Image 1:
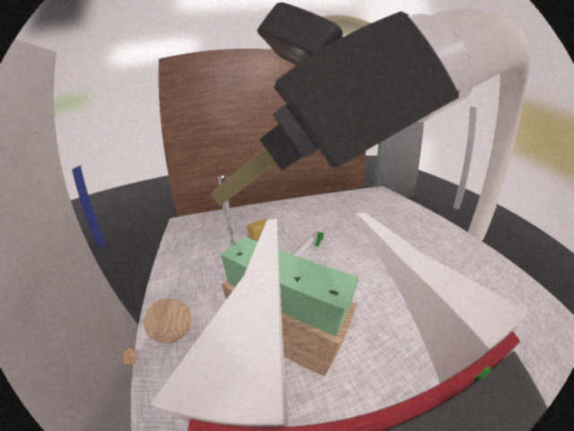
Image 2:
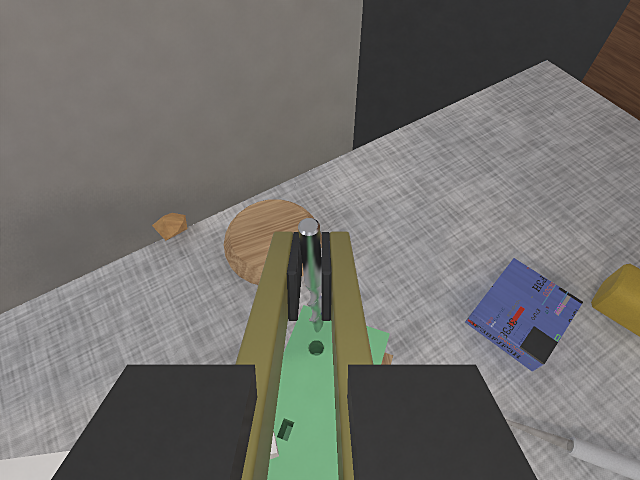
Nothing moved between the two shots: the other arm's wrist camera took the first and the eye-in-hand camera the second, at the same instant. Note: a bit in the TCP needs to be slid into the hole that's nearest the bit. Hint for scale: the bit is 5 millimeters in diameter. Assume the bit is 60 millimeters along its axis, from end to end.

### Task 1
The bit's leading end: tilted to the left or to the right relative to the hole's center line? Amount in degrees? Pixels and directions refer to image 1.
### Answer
right, 1°
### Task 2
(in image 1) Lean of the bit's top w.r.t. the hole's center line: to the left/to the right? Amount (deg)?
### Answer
left, 1°
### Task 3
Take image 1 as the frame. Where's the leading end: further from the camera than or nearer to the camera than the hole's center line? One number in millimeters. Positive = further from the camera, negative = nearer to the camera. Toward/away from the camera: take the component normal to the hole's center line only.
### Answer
+3
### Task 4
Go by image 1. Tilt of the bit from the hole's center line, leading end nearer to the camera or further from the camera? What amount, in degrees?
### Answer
0°
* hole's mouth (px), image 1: (239, 253)
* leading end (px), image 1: (233, 244)
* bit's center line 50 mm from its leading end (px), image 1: (223, 188)
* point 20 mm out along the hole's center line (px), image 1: (236, 234)
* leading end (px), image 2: (316, 325)
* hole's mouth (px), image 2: (316, 347)
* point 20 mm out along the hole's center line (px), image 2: (314, 327)
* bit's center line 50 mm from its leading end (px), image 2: (310, 249)
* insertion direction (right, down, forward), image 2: [0.02, 0.54, 0.84]
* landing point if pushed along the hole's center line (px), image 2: (317, 334)
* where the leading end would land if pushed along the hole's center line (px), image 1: (234, 252)
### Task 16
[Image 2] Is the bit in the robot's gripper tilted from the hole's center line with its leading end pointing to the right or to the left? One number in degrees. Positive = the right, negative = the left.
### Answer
0
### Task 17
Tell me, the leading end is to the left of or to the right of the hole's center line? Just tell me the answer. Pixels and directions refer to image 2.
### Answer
right
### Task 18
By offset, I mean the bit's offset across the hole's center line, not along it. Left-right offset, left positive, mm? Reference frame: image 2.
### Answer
-1 mm
